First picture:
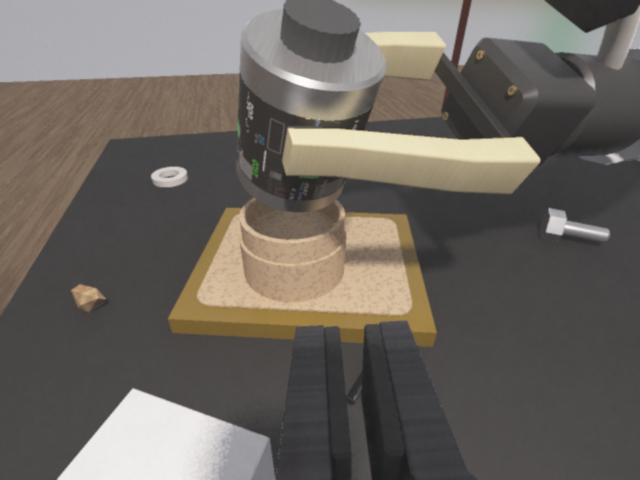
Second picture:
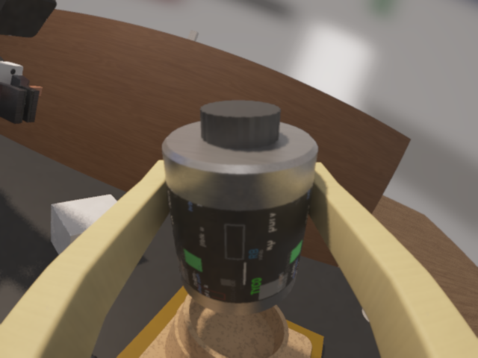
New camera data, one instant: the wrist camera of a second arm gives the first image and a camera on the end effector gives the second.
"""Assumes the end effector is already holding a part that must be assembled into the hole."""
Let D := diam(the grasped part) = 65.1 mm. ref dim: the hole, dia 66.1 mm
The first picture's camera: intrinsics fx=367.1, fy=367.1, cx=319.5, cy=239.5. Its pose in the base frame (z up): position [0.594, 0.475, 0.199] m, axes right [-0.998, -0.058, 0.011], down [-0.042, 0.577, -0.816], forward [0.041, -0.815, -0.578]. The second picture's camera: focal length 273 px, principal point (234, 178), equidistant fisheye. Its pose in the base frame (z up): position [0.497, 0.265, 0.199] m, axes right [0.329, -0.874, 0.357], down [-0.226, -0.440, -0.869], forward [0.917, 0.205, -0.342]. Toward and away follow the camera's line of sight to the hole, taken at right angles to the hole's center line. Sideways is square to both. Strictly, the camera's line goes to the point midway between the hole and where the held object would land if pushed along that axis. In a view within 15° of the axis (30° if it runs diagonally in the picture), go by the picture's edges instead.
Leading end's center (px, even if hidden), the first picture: (291, 173)
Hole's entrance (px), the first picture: (292, 212)
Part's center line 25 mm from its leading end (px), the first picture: (297, 140)
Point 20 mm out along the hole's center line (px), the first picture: (291, 186)
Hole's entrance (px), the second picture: (238, 318)
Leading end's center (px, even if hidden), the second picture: (238, 270)
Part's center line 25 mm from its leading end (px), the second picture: (238, 236)
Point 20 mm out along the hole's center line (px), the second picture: (250, 299)
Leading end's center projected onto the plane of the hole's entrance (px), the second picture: (217, 309)
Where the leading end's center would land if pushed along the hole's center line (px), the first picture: (293, 224)

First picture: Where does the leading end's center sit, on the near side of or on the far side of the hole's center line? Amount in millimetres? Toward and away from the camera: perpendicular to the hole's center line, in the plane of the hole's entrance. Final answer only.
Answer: 15.1 mm to the near side

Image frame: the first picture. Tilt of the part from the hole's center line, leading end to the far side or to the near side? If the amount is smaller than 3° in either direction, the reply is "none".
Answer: Far side

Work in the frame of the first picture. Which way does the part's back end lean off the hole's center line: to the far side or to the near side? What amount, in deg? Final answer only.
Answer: 19° to the near side

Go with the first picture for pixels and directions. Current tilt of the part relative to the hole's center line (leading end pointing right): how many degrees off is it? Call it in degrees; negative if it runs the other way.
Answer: -10
